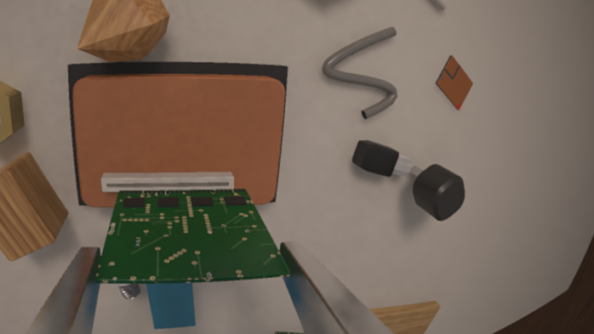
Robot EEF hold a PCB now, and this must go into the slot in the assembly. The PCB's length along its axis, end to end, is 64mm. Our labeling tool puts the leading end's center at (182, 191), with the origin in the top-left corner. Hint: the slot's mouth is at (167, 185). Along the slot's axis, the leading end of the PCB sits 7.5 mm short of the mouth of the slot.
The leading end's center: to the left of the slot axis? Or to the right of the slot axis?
Right

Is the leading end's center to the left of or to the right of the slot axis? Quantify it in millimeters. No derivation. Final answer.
Right, 6.6 mm

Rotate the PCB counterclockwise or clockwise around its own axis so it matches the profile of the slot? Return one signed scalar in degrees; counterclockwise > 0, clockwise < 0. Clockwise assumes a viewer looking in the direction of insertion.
0.0

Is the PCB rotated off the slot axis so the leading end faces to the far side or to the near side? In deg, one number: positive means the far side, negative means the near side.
0.1

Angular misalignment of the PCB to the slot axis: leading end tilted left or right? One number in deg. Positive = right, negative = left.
0.0
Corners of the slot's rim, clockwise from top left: (107, 183), (227, 182), (227, 186), (107, 187)
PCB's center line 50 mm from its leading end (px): (191, 254)
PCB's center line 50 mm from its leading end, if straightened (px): (191, 255)
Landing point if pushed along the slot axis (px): (181, 184)
